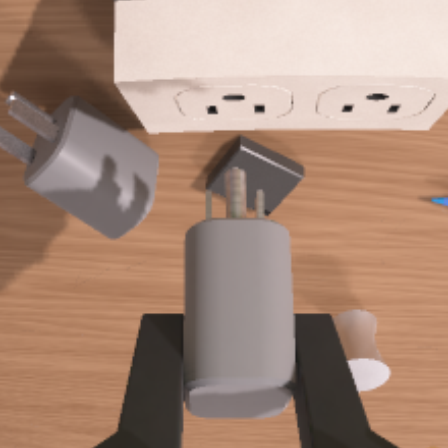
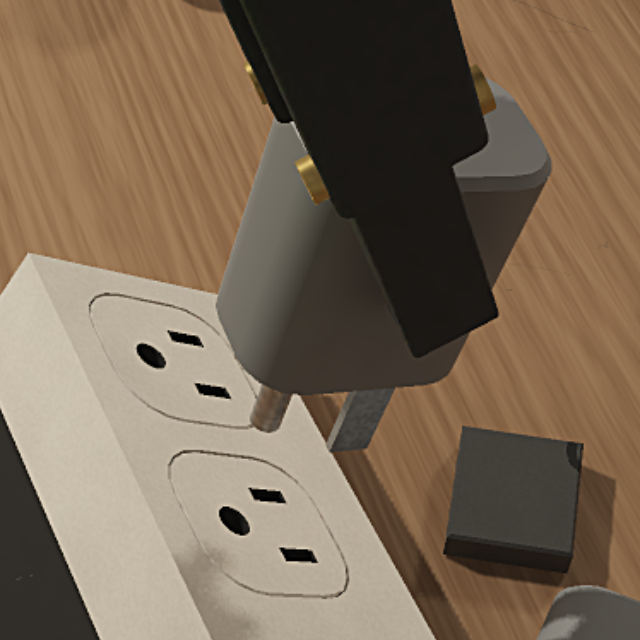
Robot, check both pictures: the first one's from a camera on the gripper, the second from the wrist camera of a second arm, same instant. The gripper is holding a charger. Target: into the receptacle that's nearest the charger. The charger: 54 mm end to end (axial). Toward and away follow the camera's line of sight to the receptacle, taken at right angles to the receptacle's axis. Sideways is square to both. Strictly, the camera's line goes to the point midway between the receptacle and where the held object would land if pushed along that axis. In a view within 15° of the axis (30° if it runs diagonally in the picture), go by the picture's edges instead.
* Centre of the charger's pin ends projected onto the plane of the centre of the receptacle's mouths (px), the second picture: (213, 519)
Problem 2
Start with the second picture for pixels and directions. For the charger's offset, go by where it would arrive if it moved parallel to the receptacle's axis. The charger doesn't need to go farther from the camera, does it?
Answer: Yes, it does.
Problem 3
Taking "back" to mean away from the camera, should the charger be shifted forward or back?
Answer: back
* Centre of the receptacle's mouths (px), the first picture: (234, 104)
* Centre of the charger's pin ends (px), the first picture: (234, 185)
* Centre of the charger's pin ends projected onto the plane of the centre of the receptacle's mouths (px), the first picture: (232, 92)
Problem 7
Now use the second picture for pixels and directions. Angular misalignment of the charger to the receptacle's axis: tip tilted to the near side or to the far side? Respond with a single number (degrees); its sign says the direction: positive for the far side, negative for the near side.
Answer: 17
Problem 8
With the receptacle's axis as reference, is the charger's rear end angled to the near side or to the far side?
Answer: Near side
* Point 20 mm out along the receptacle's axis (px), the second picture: (333, 442)
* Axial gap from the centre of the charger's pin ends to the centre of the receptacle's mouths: 23.7 mm
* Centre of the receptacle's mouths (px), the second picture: (260, 523)
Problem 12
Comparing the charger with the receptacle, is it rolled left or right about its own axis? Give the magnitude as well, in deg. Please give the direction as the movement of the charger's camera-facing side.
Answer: 5 degrees left
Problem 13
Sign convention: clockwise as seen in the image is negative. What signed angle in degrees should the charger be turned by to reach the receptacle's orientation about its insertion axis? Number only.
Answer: 5
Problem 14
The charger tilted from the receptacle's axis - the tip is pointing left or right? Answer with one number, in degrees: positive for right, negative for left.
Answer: 13
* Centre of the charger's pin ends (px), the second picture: (299, 419)
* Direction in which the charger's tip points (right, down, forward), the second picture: [-0.23, 0.59, 0.77]
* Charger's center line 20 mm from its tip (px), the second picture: (339, 322)
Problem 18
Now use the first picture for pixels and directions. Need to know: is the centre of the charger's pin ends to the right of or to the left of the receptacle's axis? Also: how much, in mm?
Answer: 0.5 mm left
